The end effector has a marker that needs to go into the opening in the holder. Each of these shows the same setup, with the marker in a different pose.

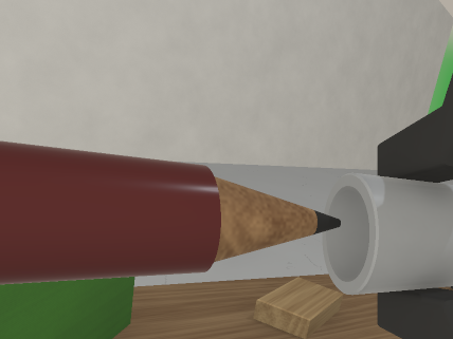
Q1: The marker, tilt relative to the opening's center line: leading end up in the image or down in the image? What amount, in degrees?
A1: 0°
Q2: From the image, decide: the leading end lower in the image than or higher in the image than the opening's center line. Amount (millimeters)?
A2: higher, 2.1 mm
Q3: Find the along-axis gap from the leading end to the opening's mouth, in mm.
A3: 0.9 mm

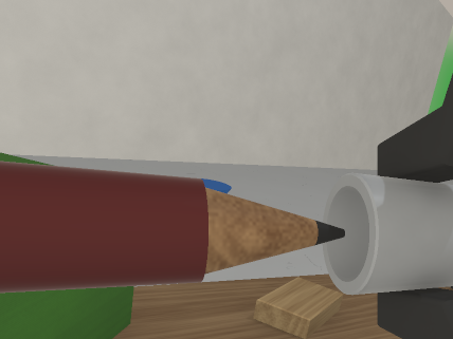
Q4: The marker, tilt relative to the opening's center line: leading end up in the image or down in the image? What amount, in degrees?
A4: 0°
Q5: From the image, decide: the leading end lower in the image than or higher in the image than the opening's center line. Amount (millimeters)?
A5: higher, 0.1 mm
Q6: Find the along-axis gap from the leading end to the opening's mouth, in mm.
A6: 0.5 mm

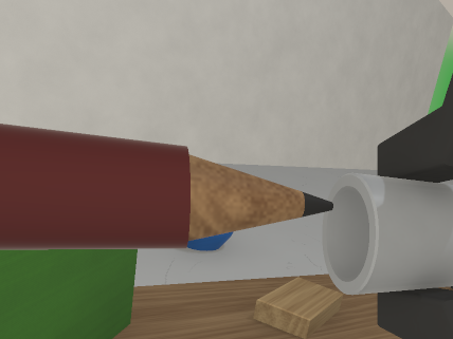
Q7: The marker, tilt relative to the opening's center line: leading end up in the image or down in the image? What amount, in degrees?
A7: 0°
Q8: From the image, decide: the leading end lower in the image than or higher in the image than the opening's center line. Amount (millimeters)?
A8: higher, 5.4 mm
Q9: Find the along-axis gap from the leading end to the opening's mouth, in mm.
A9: 2.1 mm

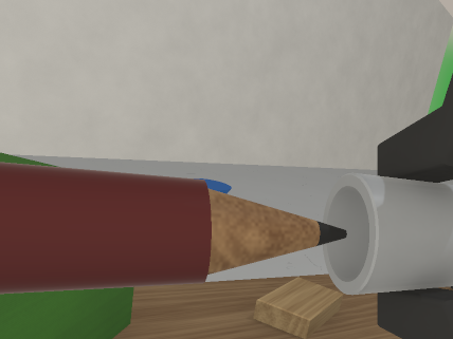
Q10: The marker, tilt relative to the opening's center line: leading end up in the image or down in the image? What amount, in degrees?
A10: 0°
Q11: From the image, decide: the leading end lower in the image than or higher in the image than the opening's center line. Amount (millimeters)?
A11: 0.0 mm
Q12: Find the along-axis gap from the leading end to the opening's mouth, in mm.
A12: 0.2 mm

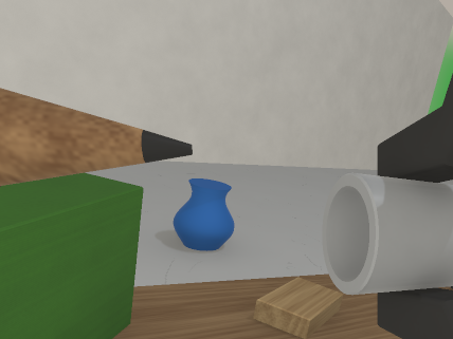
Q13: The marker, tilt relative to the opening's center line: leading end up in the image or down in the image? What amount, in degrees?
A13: up, 3°
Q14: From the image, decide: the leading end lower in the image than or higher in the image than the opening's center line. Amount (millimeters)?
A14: higher, 12.8 mm
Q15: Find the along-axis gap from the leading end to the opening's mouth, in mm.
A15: 26.2 mm

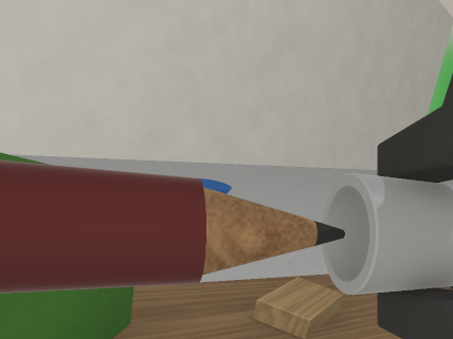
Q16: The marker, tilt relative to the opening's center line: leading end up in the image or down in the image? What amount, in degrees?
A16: 0°
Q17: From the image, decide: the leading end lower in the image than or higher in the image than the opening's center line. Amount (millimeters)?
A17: 0.0 mm
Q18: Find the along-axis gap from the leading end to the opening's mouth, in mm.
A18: 0.9 mm

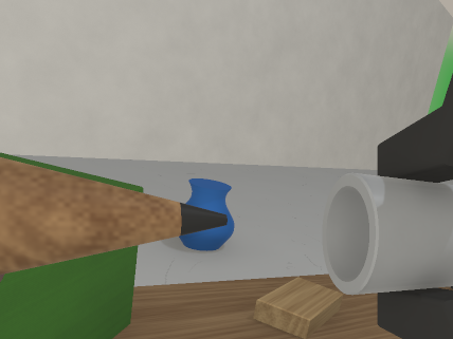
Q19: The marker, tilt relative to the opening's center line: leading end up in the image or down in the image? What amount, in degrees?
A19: up, 1°
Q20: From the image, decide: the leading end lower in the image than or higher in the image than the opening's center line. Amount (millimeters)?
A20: higher, 1.9 mm
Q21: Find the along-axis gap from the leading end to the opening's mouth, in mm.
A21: 22.2 mm

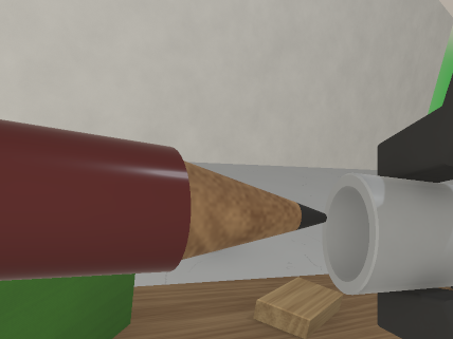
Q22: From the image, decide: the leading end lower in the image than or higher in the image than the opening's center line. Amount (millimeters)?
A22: higher, 2.9 mm
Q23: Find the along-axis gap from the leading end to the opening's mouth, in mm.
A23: 6.2 mm
